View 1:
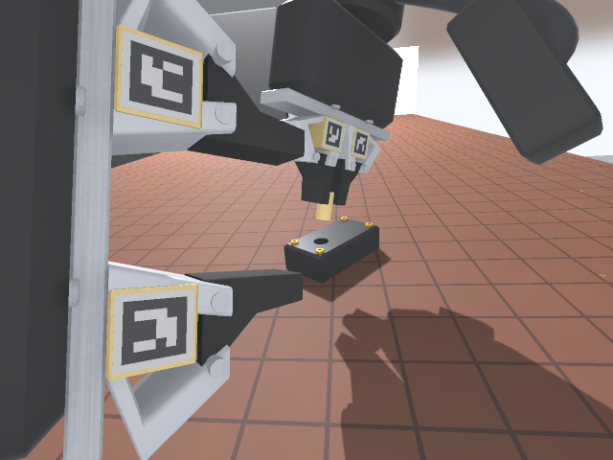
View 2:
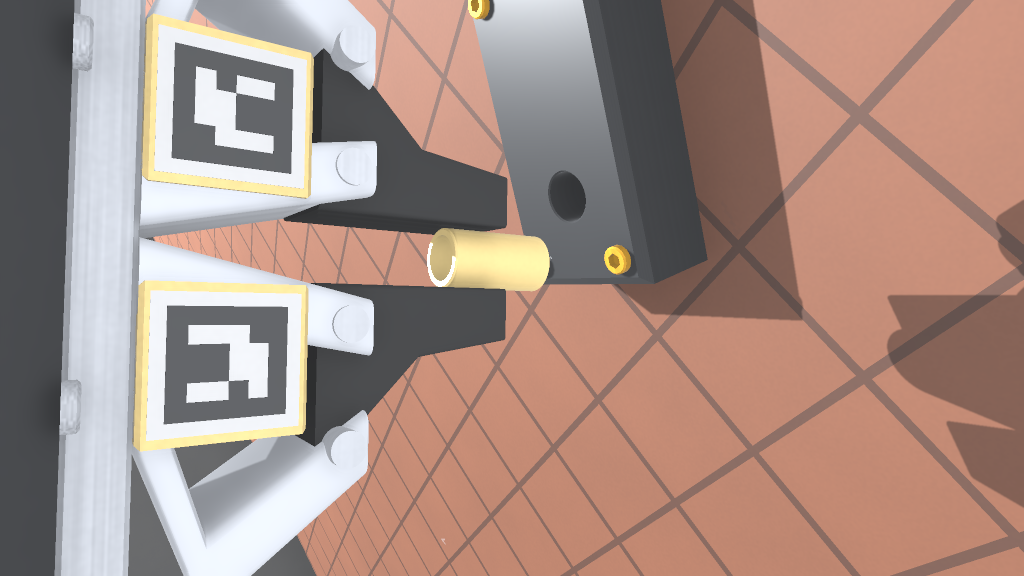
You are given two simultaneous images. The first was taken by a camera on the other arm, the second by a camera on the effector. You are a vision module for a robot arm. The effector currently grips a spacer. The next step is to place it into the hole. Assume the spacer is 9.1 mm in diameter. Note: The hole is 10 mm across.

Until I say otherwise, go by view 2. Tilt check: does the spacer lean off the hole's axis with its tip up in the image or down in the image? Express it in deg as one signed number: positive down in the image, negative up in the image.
18

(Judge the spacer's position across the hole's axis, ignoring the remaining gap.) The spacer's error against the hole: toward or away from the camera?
Toward
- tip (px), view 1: (323, 219)
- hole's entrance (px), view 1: (321, 241)
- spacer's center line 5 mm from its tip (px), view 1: (324, 211)
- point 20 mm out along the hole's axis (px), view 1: (319, 213)
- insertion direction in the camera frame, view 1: [0.08, 0.92, 0.37]
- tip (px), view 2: (532, 263)
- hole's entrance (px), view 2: (566, 197)
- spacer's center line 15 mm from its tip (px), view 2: (454, 258)
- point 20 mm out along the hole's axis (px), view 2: (487, 219)
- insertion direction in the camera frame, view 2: [0.76, -0.29, 0.58]
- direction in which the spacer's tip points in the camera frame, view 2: [0.81, 0.03, 0.58]
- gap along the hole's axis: 20.7 mm
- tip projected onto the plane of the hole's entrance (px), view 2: (614, 234)
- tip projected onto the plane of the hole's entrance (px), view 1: (324, 249)
